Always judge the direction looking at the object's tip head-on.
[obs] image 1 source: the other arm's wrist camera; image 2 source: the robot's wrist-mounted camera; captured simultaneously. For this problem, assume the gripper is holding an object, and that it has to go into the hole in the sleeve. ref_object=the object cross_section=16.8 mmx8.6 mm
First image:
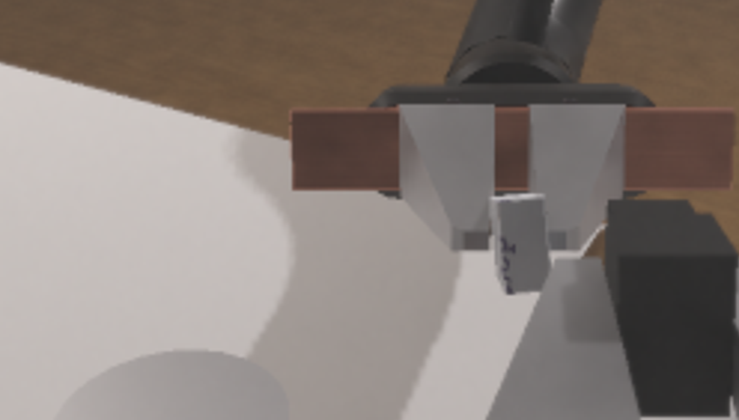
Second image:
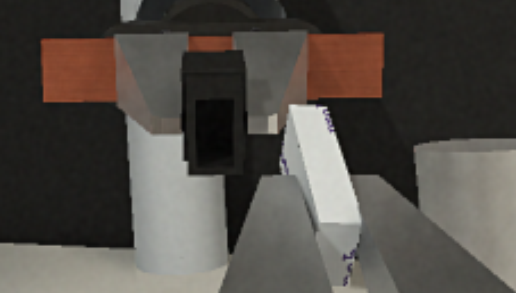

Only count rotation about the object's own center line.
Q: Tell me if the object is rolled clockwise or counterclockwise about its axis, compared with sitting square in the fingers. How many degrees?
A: 6° counterclockwise
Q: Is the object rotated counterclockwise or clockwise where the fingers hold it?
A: Counterclockwise
